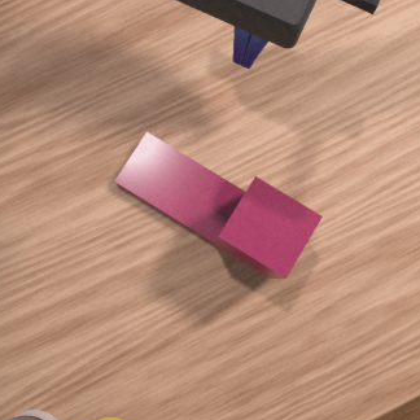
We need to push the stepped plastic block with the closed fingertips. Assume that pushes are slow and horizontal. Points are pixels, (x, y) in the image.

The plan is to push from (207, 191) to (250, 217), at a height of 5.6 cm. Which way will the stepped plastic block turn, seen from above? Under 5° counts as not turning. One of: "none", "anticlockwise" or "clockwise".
none
